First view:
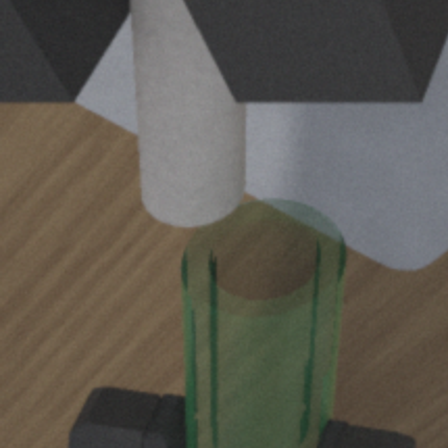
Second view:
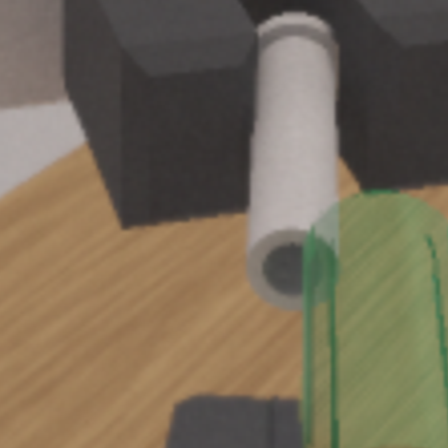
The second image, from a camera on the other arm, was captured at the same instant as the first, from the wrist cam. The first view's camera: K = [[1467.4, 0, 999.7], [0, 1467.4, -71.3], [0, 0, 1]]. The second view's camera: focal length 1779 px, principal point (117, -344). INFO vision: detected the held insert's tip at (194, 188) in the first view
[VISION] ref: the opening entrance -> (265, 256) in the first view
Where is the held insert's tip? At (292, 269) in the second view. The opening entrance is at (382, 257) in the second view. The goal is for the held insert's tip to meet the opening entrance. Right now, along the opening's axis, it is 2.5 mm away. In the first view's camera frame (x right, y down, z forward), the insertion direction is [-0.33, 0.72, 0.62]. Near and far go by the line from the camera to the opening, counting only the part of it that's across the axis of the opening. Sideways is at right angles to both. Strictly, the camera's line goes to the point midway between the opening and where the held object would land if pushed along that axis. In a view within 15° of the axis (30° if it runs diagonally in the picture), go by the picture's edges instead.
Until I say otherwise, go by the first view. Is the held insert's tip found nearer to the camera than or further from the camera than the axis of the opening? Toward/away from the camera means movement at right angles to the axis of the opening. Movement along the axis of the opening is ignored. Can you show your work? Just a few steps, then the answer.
The first view: tip at (194, 188), opening at (265, 256)
The second view: tip at (292, 269), opening at (382, 257)
Let g be the gap along the axis, d the offset away from the first view's camera, and s the offset to the right in the first view
s ≈ -5.0 mm
In the first view it looks 5.6 mm out along the axis: 0.57 g + 0.82 d + 0.03 s = 5.6
In the second view it looks -0.7 mm out along the axis: 0.56 g - 0.75 d - 0.36 s = -0.7
Solving: g = 2.6 mm, d = 5.2 mm
=> Further

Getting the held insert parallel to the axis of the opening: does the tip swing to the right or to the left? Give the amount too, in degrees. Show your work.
Tip at (194, 188)
10 mm back along its center line: (192, 108)
If it were straight, that would be at (192, 108)
The difference has a component of 0.0 px to the right
At about 15.24 px/mm, that's 0.0 / 15.24 = 0.0 mm
Its back end leans asin(0.0 / 10) = 0° that way
=> 0°
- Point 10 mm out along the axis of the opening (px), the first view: (267, 180)
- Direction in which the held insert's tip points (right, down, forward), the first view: [-0.33, 0.72, 0.62]
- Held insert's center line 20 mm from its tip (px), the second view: (294, 134)
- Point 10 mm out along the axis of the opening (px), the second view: (377, 184)
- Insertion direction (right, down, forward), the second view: [-0.10, 0.26, -0.96]
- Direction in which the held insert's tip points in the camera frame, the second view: [-0.10, 0.26, -0.96]
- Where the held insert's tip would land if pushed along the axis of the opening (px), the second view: (292, 289)
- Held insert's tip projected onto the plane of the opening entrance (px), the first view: (194, 207)
